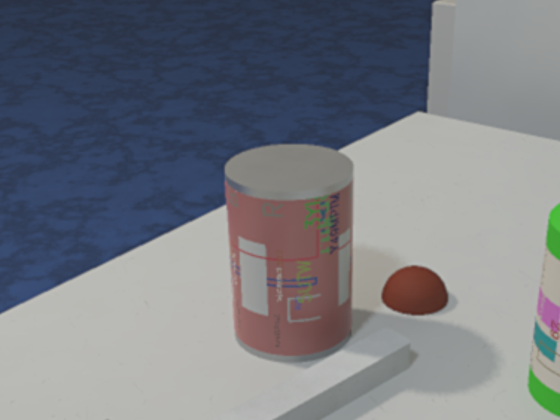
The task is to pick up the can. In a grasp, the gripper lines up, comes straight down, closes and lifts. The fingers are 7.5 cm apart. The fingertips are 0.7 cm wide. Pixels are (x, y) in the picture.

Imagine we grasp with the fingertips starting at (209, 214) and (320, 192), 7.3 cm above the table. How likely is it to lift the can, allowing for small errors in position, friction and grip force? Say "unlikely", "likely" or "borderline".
unlikely
